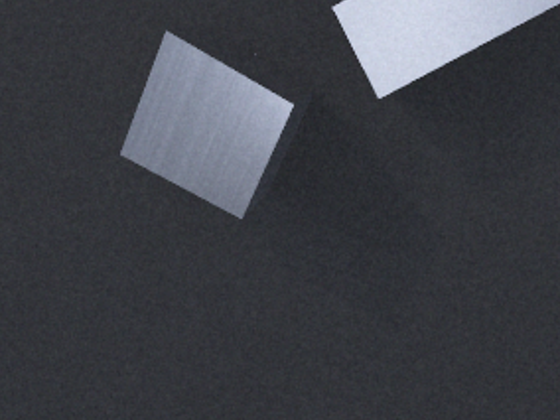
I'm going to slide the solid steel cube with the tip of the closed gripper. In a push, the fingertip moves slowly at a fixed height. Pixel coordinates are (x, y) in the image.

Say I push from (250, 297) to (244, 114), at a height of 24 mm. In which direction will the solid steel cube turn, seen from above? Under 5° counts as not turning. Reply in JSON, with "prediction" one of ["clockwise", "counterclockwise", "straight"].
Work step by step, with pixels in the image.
In the image, it goes mostly up.
The center of mass is at (223, 120). Projected to the push's height, it's at (218, 123).
The push's line passes right of the center of mass.
Pushing up, right of the center of mass, turns it counterclockwise.
Answer: {"prediction": "counterclockwise"}
